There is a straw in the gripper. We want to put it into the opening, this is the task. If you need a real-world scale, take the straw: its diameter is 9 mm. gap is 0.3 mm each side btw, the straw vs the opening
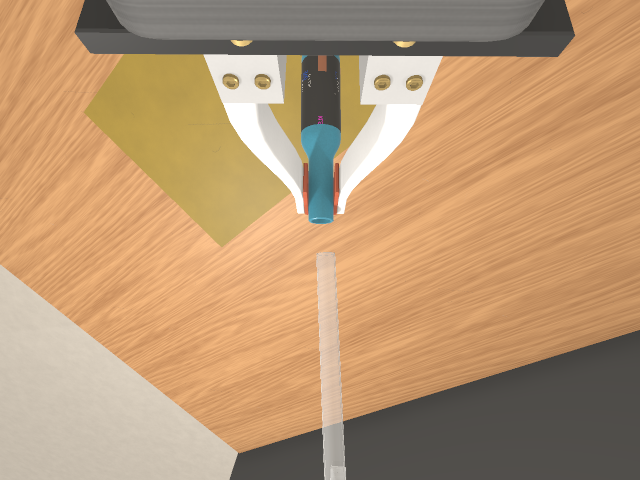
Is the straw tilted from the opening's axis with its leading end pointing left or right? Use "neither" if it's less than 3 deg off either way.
neither
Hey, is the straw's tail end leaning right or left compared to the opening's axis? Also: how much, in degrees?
2 deg right
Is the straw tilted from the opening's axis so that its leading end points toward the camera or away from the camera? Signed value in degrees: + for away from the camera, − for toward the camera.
3
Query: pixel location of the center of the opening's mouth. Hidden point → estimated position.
[321, 221]
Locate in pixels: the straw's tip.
[325, 253]
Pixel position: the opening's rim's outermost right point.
[330, 221]
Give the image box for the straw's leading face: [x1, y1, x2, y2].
[316, 252, 335, 255]
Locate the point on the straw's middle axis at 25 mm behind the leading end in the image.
[327, 306]
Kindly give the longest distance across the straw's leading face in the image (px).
19
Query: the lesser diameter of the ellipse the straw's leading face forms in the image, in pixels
3
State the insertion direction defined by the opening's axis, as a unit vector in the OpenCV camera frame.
[0.00, -0.99, 0.15]
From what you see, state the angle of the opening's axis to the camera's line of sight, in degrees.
77
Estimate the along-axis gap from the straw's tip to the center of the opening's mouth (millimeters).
16.1
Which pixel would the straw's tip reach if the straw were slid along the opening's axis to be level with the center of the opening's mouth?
[325, 220]
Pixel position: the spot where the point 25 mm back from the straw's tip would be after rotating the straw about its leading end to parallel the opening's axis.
[325, 306]
